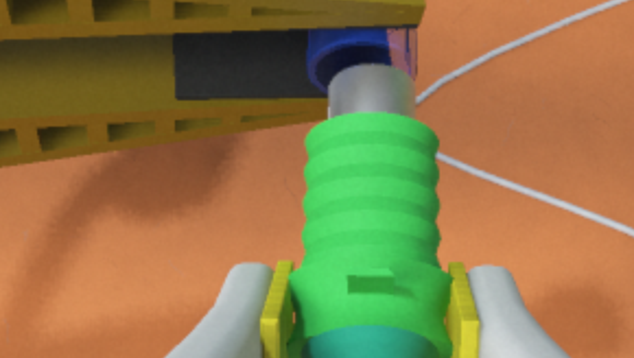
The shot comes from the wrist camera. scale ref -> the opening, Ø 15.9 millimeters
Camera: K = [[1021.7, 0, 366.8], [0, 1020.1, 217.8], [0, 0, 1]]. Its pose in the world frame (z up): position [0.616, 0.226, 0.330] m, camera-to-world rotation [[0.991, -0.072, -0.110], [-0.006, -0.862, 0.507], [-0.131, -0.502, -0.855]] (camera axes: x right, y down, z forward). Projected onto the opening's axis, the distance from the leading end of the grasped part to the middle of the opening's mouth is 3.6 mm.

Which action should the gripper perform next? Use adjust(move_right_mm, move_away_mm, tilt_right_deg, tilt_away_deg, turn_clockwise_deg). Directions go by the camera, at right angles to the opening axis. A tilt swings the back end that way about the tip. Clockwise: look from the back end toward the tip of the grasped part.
adjust(-1.7, 1.4, 1, -2, 0)

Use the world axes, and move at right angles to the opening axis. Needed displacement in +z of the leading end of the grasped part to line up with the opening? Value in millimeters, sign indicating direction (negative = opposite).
-1

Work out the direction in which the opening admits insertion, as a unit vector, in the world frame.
[0.02, 1.00, 0.08]

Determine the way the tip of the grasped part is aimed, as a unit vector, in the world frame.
[0.03, 0.99, 0.11]

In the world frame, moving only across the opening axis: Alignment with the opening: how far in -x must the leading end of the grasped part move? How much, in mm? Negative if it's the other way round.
2

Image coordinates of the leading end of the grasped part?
(372, 86)

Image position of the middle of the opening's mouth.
(362, 73)

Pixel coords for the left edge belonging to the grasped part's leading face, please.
(331, 85)

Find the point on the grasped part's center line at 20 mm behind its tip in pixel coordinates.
(371, 195)

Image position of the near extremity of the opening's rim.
(362, 45)

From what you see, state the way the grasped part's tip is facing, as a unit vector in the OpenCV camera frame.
[0.01, -0.91, 0.40]

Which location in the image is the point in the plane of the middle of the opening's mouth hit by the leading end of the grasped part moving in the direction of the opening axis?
(372, 68)

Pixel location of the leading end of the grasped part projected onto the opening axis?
(362, 90)

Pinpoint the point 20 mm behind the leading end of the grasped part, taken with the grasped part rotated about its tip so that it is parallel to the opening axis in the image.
(373, 194)
